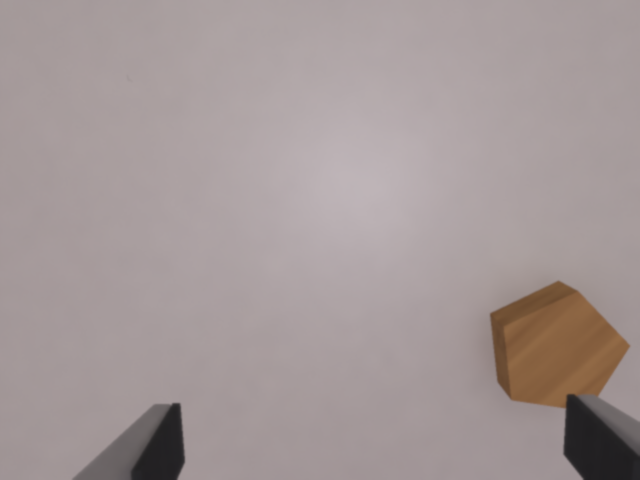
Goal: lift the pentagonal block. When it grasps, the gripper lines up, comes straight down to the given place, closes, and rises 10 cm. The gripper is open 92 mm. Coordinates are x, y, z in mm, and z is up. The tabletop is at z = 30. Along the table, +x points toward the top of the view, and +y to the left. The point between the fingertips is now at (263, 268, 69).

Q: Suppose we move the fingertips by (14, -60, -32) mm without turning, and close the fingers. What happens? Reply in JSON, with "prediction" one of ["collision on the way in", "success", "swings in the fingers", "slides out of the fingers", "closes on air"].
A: {"prediction": "success"}

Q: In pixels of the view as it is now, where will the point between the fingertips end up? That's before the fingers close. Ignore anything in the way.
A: (563, 328)
